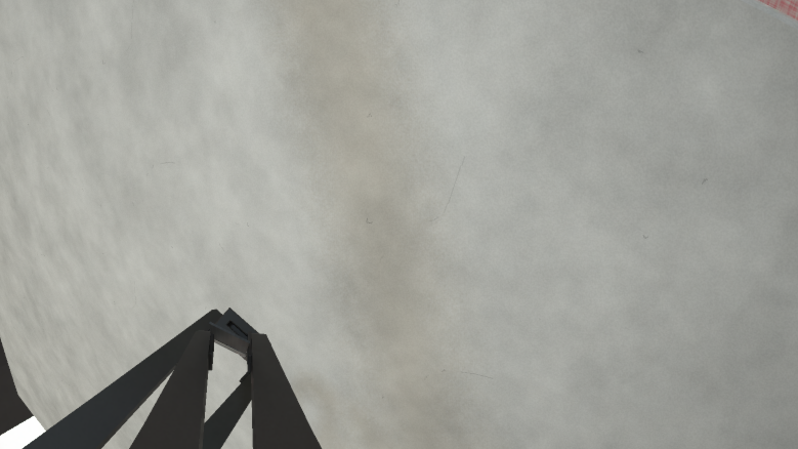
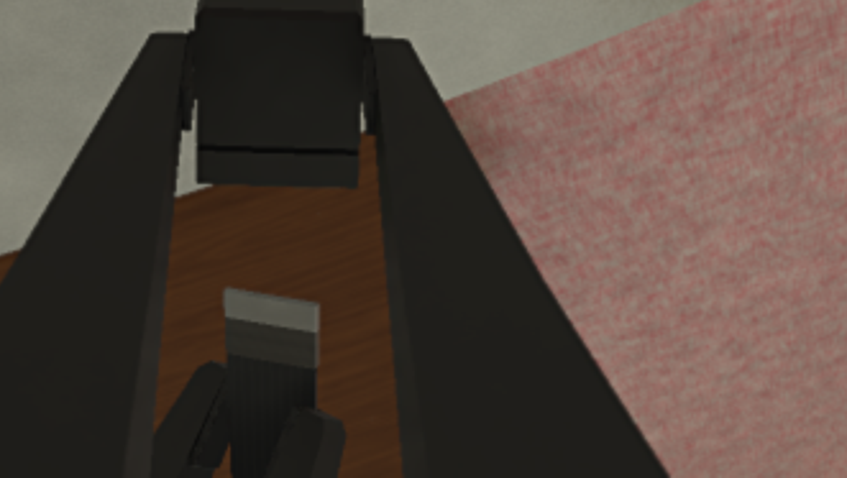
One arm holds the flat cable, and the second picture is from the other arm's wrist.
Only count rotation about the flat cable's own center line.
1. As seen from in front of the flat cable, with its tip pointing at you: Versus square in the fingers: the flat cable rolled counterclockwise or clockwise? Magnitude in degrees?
24° counterclockwise
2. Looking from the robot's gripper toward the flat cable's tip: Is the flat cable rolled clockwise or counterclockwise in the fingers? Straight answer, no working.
Clockwise
